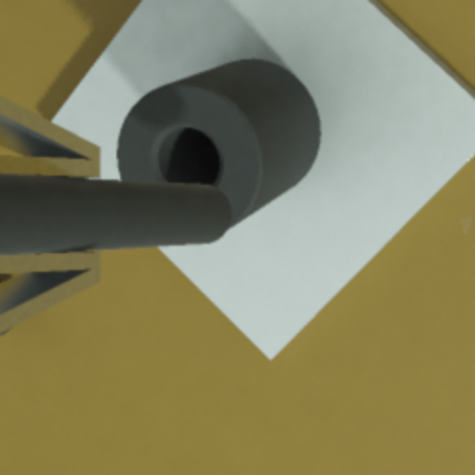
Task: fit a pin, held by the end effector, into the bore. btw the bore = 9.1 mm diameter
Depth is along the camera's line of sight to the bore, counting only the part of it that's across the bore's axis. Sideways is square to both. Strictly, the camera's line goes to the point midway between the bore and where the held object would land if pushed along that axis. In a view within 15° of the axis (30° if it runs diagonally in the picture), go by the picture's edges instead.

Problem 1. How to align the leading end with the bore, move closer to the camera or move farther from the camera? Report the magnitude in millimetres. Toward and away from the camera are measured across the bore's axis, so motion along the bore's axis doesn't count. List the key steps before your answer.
Leading end at (205, 214), bore at (186, 162)
Gap along the axis ≈ 9.9 mm
Pushed straight in, it lands at (235, 196)
Its miss has a component of 26.4 px closer to the camera
Scale that way ≈ 6.78 px/mm
Offset = 26.4 / 6.78 = 3.9 mm
Final answer: farther, 3.9 mm
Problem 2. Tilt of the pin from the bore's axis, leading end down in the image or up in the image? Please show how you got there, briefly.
Leading end at (205, 214)
30 mm back along its center line: (91, 214)
If it were straight, that would be at (92, 283)
The difference has a component of 60.4 px up in the image
At about 9.7 px/mm, that's 60.4 / 9.7 = 6.2 mm
Its tail end leans asin(6.2 / 30) = 12° that way, so its leading end points down in the image
Final answer: down
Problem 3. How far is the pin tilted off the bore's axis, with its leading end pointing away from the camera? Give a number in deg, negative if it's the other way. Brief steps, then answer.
Leading end at (205, 214)
30 mm back along its center line: (91, 214)
If it were straight, that would be at (92, 283)
The difference has a component of 28.2 px closer to the camera
At about 8.19 px/mm, that's 28.2 / 8.19 = 3.4 mm
Its tail end leans asin(3.4 / 30) = 7° that way, so its leading end points farther from the camera
Final answer: 7
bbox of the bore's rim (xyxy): [155, 128, 218, 195]
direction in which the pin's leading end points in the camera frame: [0.42, 0.00, 0.91]
